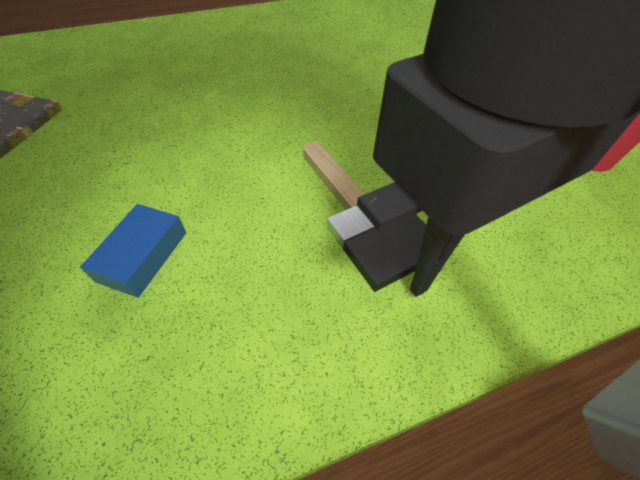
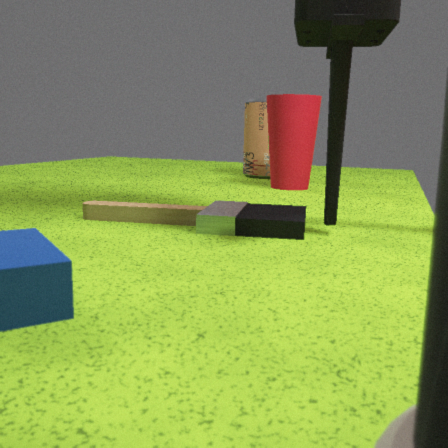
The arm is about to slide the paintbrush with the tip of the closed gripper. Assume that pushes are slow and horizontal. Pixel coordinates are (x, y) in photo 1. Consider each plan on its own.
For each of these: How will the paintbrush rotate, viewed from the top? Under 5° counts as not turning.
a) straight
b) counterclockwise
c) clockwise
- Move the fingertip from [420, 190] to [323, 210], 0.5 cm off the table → b
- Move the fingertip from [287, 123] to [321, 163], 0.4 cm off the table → a
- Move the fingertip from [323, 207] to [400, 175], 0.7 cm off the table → c
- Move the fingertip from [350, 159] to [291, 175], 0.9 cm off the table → b
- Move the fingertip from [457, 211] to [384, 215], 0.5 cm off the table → a
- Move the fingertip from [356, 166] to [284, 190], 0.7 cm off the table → b
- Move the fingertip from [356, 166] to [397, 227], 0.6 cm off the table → c
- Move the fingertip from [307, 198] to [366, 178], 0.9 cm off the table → c
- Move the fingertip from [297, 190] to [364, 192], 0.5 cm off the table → c
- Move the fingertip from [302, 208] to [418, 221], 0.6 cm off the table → c
